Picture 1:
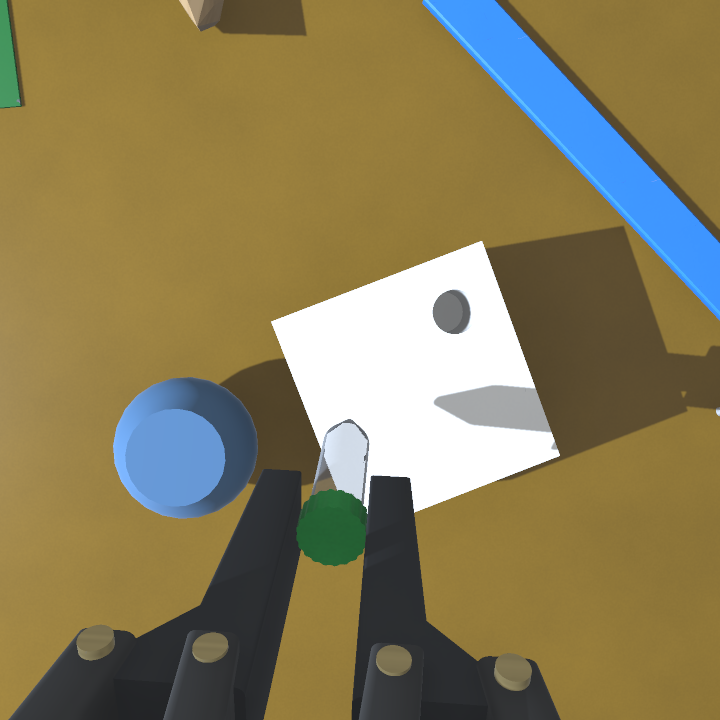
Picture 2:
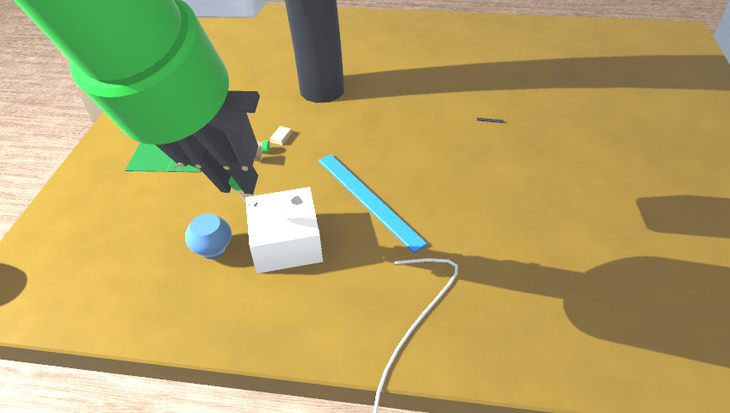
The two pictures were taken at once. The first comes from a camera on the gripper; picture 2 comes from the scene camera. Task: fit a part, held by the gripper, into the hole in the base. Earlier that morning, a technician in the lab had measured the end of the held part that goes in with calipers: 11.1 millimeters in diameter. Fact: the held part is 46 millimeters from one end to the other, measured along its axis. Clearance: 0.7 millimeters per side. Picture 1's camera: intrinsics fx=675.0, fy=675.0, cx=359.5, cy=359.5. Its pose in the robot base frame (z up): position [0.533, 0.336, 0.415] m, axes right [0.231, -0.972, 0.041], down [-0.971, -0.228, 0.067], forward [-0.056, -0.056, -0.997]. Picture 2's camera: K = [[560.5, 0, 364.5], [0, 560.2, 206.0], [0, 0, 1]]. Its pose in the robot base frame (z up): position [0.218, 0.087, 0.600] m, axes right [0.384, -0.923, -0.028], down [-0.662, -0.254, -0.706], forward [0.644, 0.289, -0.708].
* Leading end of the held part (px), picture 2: [255, 205]
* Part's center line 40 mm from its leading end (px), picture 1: [334, 517]
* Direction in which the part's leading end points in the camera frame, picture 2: [0.17, 0.45, 0.88]
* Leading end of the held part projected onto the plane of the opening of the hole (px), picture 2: [258, 218]

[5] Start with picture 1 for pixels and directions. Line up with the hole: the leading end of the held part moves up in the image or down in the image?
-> Up
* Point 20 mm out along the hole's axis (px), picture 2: [295, 184]
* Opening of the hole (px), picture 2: [297, 200]

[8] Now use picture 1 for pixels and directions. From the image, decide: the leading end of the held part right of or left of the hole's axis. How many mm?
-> Left, 30 mm

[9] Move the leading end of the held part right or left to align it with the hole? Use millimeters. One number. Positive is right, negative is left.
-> 30

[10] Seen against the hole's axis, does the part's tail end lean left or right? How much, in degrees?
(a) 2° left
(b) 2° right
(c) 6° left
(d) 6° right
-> c
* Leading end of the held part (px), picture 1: [349, 423]
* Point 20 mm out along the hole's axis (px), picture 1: [469, 311]
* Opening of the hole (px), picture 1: [454, 311]

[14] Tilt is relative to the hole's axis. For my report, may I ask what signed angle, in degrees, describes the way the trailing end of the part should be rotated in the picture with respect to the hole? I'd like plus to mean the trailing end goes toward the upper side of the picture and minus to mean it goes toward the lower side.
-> +19°

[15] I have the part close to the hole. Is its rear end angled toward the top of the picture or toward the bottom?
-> Bottom
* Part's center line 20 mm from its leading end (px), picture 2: [247, 194]
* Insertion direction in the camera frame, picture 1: [-0.04, -0.07, 1.00]
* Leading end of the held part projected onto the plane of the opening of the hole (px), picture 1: [347, 413]
